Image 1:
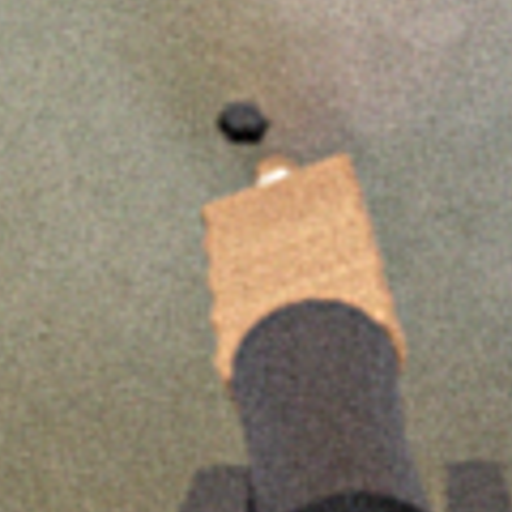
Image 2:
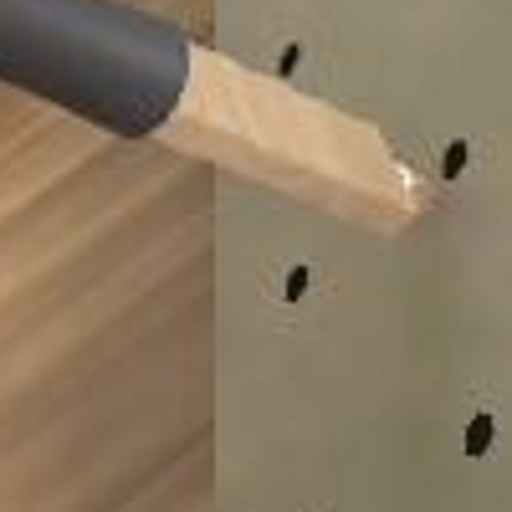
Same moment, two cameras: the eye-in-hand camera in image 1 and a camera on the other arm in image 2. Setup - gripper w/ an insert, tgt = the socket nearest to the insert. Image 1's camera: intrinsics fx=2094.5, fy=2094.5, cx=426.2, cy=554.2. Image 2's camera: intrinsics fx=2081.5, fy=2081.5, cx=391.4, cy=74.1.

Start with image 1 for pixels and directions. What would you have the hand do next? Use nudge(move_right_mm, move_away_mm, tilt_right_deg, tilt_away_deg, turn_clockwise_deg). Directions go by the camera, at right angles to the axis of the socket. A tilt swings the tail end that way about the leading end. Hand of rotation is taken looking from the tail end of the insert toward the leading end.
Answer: nudge(-3.2, -4.1, -5, 12, 17)
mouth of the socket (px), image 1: [243, 124]
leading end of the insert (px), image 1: [276, 176]
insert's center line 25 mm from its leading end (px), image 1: [299, 297]
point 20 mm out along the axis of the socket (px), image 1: [227, 262]
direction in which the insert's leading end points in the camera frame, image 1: [-0.13, -0.51, 0.85]
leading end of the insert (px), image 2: [423, 199]
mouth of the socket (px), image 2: [454, 159]
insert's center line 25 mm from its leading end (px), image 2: [249, 123]
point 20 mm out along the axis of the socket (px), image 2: [291, 93]
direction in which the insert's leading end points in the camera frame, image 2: [0.66, 0.32, 0.68]
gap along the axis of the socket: 0.6 mm
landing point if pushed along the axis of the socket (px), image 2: [428, 201]
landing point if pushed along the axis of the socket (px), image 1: [277, 172]
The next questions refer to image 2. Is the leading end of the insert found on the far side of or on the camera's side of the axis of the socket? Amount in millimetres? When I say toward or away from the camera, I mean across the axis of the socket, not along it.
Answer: 1.7 mm to the far side
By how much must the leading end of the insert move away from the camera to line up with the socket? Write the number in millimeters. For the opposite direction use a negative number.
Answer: -1.7
